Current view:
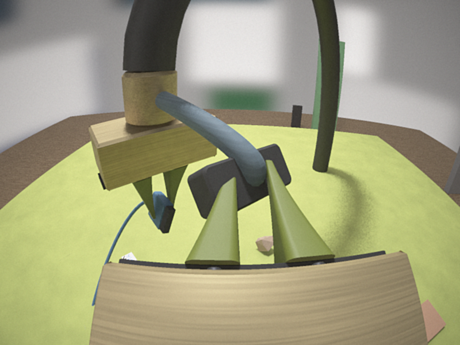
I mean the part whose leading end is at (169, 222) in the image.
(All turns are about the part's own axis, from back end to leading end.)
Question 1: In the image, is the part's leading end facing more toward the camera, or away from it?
toward
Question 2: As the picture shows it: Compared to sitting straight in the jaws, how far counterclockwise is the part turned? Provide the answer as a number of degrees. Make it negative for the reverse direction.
-22
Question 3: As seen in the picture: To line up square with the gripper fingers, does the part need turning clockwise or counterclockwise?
counterclockwise
